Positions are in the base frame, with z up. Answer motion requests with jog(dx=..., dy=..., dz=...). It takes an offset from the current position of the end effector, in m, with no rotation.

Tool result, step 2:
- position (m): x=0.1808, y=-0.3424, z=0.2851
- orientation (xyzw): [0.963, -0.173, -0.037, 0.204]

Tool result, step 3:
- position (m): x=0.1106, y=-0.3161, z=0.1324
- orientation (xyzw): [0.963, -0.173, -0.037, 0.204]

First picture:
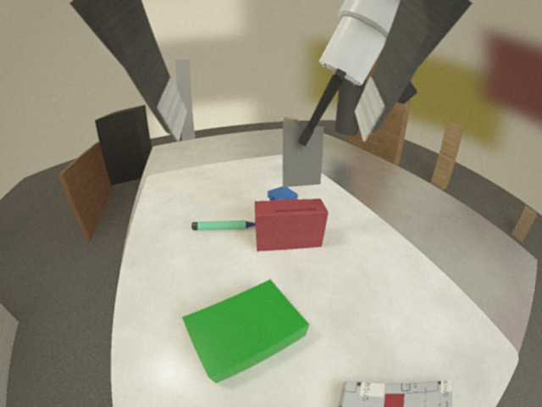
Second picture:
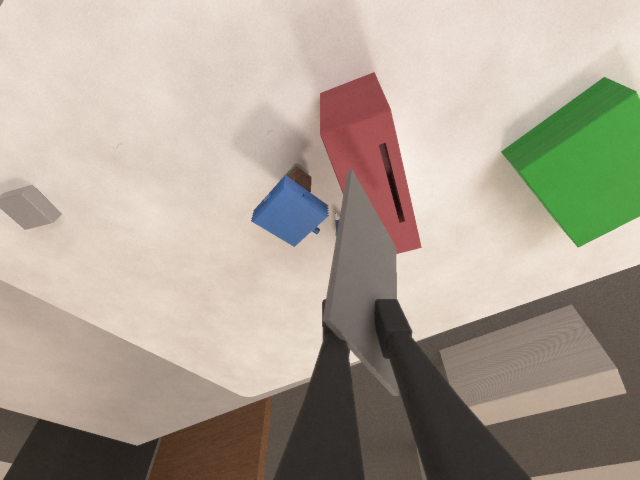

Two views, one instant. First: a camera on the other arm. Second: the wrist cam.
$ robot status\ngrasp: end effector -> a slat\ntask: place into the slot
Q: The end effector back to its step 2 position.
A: jog(dx=0.0702, dy=-0.0263, dz=0.1527)
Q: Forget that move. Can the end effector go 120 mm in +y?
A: jog(dx=0.0000, dy=0.1200, dz=0.0000)
